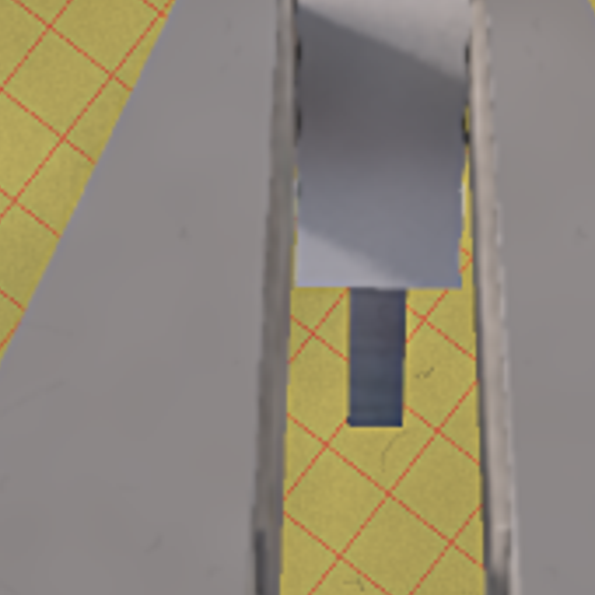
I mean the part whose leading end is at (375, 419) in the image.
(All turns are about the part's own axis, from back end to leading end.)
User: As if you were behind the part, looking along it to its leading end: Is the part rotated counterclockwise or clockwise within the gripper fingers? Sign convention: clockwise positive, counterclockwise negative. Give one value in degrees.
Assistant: 0

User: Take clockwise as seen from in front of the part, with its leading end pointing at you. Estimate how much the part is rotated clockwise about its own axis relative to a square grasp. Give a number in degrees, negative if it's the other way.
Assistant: 0
